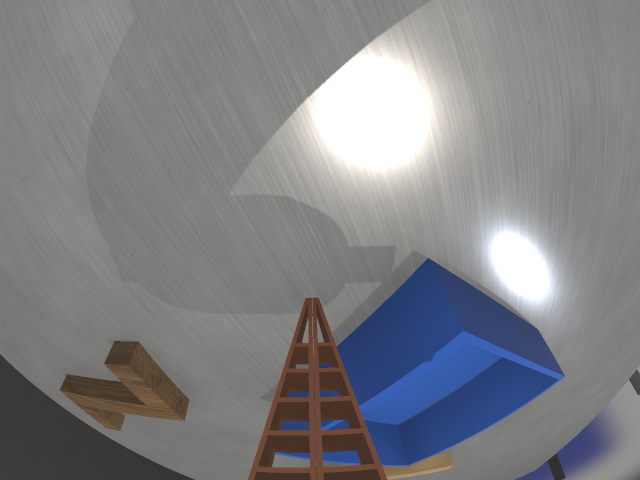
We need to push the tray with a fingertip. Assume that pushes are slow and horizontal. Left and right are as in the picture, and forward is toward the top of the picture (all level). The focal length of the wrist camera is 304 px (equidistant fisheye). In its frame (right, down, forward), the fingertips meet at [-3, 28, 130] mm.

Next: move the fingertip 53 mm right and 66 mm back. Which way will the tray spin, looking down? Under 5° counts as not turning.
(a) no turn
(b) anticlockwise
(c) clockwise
a

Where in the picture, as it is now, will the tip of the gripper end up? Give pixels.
[401, 374]

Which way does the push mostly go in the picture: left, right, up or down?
right
